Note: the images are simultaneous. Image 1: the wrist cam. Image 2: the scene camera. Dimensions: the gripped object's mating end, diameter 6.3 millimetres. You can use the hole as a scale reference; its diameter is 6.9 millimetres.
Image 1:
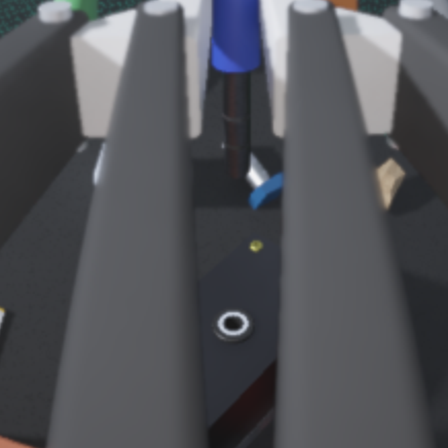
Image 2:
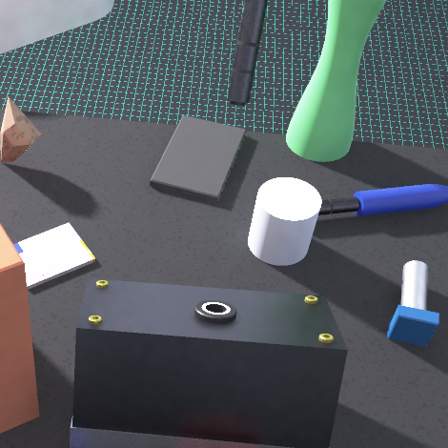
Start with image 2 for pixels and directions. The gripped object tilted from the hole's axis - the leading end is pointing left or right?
Left
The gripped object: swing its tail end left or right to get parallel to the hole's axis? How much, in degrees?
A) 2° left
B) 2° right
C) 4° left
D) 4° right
C
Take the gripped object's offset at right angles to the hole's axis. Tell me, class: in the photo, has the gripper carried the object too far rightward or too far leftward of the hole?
It has carried it too far leftward.
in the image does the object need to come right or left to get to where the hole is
right
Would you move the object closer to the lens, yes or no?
No
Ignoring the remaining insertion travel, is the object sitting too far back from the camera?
No.
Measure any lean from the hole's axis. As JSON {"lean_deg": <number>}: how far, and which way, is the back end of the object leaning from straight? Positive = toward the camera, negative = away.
{"lean_deg": -4}
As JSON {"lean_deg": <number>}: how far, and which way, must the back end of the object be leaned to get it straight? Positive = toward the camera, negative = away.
{"lean_deg": 4}
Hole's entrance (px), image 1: [233, 323]
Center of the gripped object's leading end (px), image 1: [237, 173]
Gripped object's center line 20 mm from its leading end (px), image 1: [236, 102]
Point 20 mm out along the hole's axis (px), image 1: [232, 285]
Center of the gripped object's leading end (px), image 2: [237, 104]
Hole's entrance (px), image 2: [215, 308]
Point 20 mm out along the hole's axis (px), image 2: [222, 251]
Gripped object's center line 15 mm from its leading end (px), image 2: [247, 50]
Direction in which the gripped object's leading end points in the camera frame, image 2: [-0.11, 0.93, 0.34]
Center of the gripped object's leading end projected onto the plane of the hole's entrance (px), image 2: [213, 311]
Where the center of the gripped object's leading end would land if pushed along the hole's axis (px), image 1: [237, 329]
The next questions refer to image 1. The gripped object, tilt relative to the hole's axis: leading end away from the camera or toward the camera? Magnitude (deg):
6° toward
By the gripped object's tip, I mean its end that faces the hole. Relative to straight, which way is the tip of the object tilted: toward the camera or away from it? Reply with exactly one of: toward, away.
toward
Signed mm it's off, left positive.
-1.4 mm
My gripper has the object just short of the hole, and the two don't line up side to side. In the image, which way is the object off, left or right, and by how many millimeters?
Right, 1.4 mm
